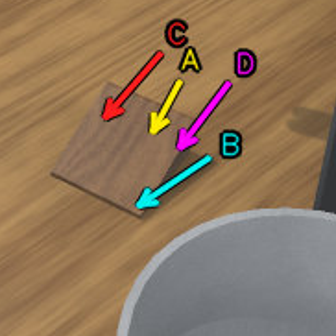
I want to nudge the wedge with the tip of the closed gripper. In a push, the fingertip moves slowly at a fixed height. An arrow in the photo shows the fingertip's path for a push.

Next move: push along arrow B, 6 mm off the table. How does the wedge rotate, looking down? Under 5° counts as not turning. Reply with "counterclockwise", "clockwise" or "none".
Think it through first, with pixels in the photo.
The push goes from (208, 158) to (139, 204).
In the photo, it goes mostly left.
The center of mass is at (129, 144).
The push's line passes below the center of mass.
Pushing left, below the center of mass, turns it clockwise.
Answer: clockwise
